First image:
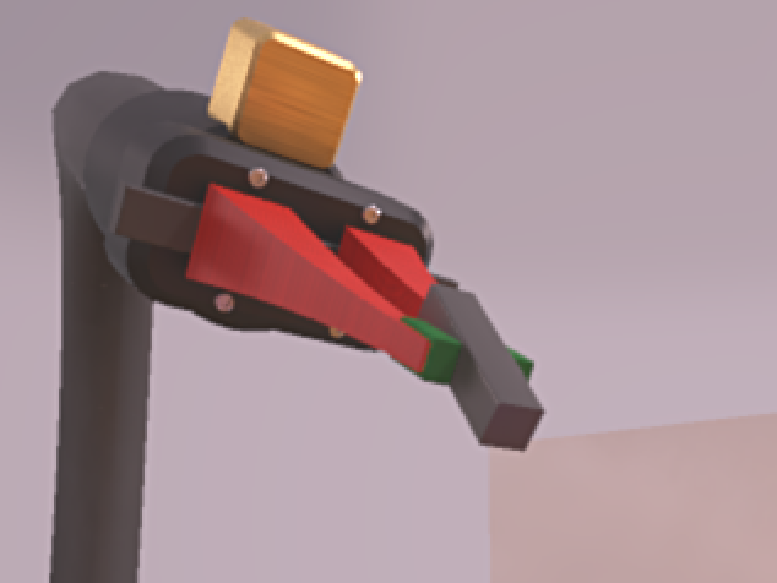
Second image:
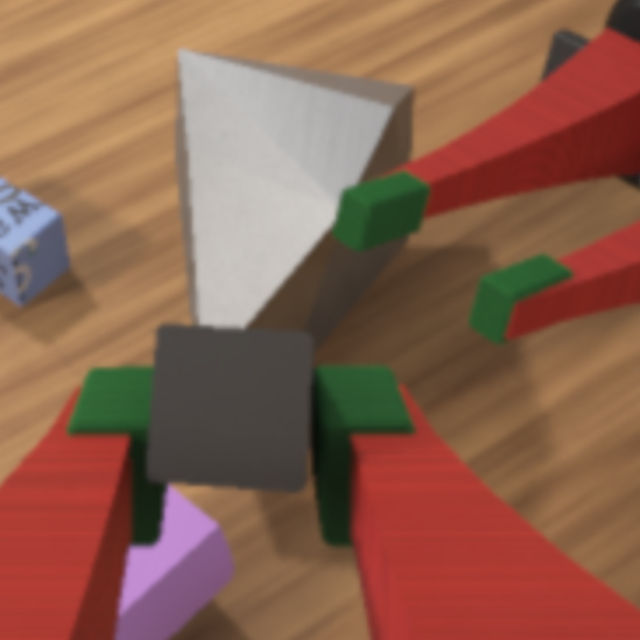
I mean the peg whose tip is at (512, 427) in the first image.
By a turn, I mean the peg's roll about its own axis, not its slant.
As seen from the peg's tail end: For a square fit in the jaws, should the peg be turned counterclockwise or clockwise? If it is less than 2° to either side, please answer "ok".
counterclockwise
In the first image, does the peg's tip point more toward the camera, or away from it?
toward
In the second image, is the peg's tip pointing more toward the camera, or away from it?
away
